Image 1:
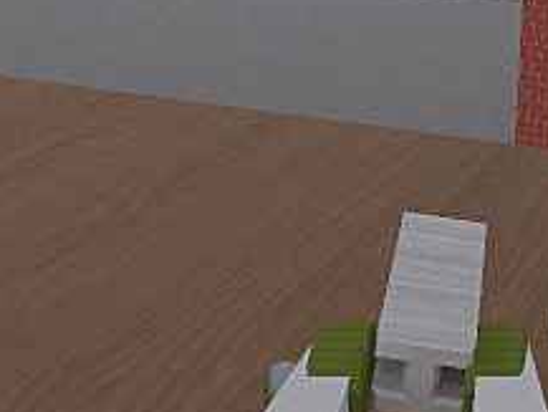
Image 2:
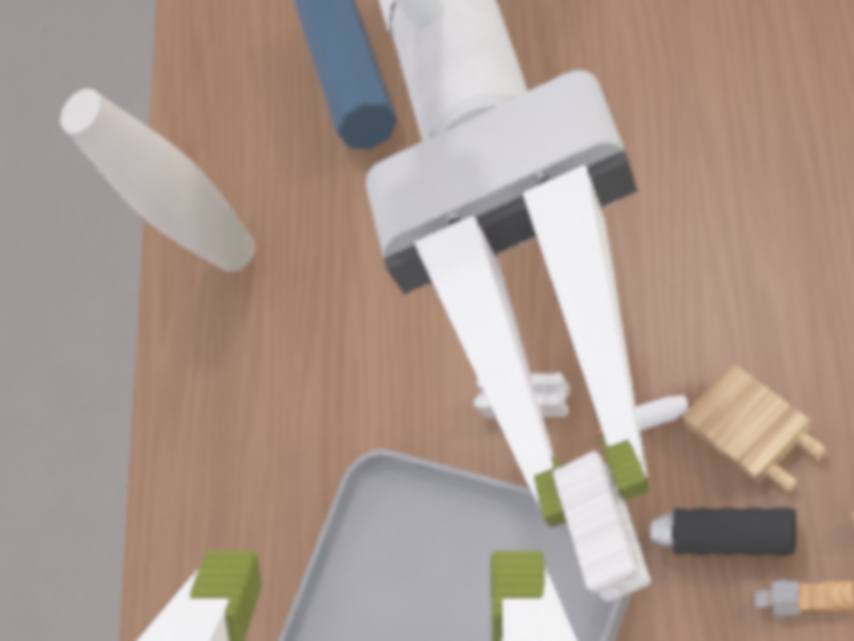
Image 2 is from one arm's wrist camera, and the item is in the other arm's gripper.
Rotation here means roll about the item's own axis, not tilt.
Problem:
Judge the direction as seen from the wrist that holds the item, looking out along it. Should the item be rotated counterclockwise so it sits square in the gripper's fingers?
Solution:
Yes

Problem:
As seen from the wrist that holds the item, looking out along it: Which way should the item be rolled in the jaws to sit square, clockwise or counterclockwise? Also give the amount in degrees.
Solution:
9.7° counterclockwise

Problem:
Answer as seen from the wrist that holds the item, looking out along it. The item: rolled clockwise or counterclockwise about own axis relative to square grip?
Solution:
Clockwise
